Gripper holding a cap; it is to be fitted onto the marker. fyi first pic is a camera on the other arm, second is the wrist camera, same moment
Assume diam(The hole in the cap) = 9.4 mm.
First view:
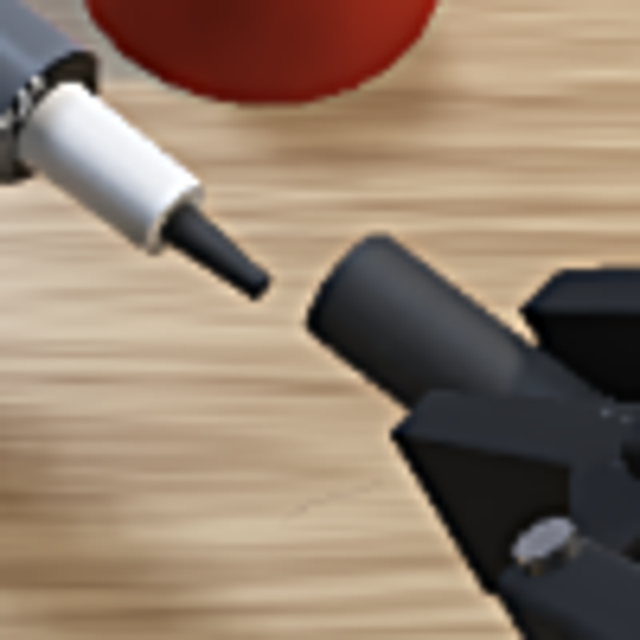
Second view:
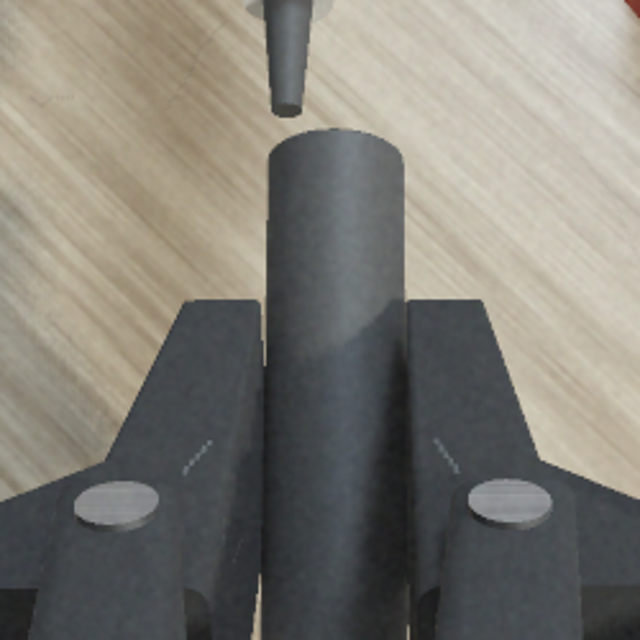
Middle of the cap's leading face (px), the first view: (345, 282)
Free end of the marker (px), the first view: (262, 288)
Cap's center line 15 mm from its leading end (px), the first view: (476, 383)
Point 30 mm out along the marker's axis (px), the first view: (523, 492)
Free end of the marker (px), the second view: (286, 110)
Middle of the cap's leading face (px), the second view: (335, 159)
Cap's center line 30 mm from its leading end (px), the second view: (334, 513)
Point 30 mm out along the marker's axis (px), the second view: (282, 449)
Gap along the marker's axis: 5.8 mm
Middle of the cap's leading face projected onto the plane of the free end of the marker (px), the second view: (336, 96)
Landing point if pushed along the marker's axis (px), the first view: (296, 244)
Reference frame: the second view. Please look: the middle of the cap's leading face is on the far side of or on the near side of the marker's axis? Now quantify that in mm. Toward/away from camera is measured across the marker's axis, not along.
Near side, 2.6 mm
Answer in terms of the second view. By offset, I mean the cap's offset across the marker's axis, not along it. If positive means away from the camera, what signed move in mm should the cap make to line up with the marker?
+2.6 mm
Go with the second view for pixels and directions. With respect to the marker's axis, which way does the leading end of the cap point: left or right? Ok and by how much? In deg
0°
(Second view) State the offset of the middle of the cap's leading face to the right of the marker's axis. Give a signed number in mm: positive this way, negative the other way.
4.2
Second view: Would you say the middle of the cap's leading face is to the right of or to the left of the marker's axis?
Right
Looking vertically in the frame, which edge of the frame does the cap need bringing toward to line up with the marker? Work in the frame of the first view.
The bottom edge
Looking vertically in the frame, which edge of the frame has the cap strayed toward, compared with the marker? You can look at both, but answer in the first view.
The top edge
